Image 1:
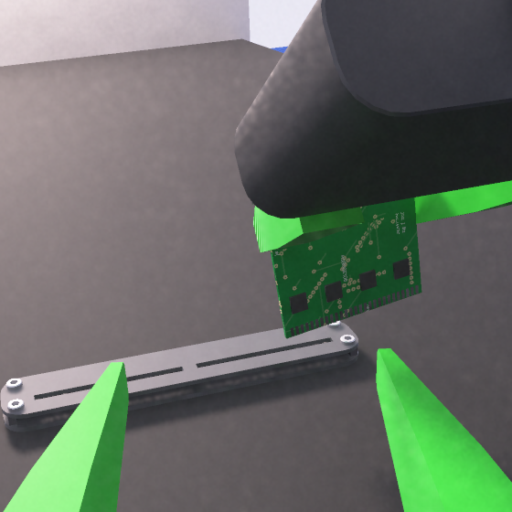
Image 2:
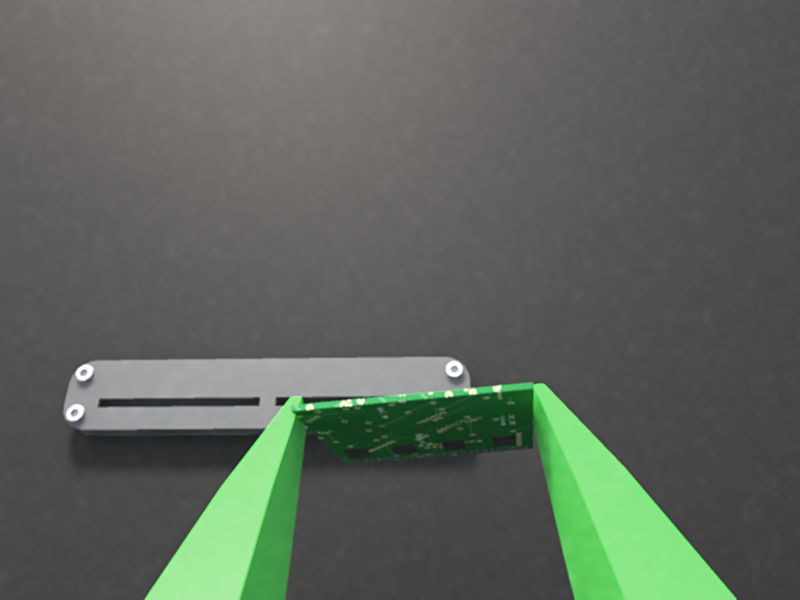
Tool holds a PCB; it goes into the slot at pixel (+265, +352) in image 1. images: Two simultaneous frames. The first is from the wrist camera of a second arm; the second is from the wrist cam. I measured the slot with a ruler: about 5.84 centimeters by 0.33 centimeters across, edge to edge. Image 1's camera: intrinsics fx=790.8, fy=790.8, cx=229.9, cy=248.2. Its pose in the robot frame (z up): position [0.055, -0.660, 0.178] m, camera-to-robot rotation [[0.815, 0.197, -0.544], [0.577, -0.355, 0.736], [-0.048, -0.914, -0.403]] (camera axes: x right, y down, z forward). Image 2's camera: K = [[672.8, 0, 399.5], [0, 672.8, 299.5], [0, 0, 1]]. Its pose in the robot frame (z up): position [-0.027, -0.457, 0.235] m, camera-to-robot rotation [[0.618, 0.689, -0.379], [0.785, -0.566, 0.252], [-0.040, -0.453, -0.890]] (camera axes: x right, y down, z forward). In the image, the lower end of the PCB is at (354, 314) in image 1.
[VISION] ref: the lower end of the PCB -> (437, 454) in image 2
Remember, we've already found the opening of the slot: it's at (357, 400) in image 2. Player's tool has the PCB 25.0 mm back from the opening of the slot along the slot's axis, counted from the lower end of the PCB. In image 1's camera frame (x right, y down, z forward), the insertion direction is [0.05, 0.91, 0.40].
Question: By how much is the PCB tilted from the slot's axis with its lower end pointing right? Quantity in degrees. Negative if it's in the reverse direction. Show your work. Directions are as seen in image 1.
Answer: Lower end at (354, 314)
30 mm back along its center line: (346, 243)
If it were straight, that would be at (355, 241)
The difference has a component of 10.1 px left
At about 2.8 px/mm, that's 10.1 / 2.8 = 3.6 mm
Its top leans asin(3.6 / 30) = 7° that way, so its lower end points right
So: 7
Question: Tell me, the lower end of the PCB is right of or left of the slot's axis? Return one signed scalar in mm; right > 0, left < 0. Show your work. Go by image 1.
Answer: Lower end at (354, 314), slot at (265, 352)
Gap along the axis ≈ 25.0 mm
Pushed straight in, it lands at (353, 371)
Its miss has a component of 87.7 px right
Scale that way ≈ 2.52 px/mm
Offset = 87.7 / 2.52 = 34.8 mm
So: 34.8
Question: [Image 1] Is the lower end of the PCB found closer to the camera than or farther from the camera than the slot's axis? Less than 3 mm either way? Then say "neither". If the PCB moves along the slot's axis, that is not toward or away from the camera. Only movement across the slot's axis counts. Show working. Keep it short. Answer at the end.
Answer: Image 1: lower end at (354, 314), slot at (265, 352)
Image 2: lower end at (437, 454), slot at (357, 400)
Let g be the gap along the axis, d the offset away from image 1's camera, and s the offset to the right in image 1
s ≈ 34.8 mm
In image 1 it looks 13.1 mm out along the axis: 0.85 g + 0.52 d - 0.03 s = 13.1
In image 2 it looks 18.4 mm across the axis (right is positive): 0.63 d + 0.78 s = 18.4
Solving: g = 25.1 mm, d = -13.9 mm
So: closer
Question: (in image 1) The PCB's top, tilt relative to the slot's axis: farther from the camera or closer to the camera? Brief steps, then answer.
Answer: If it were straight, the PCB would be seen about 61° from end-on
It's seen about 58° from end-on
Its top leans 61 - 58 = 3° closer to the camera, so its lower end points farther from the camera
So: closer
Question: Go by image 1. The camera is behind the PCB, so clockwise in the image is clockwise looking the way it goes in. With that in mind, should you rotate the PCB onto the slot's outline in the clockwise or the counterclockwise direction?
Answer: Rotate it in the clockwise direction.
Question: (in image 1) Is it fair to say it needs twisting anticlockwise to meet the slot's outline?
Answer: No
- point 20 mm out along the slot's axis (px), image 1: (264, 309)
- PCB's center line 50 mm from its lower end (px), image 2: (412, 403)
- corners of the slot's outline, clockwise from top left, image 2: (275, 397), (440, 395), (440, 404), (275, 405)
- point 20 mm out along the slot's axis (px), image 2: (351, 381)
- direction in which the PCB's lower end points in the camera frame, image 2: [0.17, 0.44, 0.88]
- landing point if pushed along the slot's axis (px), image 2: (436, 472)
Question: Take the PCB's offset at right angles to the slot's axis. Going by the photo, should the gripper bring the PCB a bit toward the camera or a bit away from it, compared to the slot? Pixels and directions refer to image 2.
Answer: A bit away from the camera, 29.6 mm.
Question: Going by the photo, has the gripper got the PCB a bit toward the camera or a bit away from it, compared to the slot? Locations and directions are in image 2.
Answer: A bit toward the camera, 29.6 mm.
